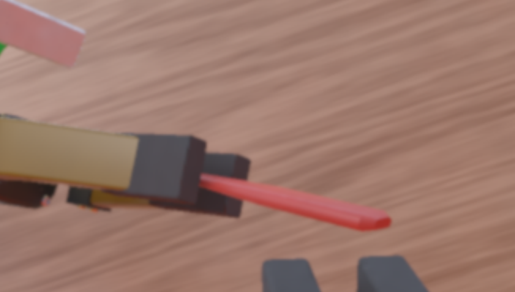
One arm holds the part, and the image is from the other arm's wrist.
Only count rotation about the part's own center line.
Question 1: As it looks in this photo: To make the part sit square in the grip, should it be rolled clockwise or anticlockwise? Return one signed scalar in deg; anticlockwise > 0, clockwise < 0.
-19
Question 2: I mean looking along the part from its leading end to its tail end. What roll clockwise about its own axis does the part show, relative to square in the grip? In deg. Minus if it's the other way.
-19
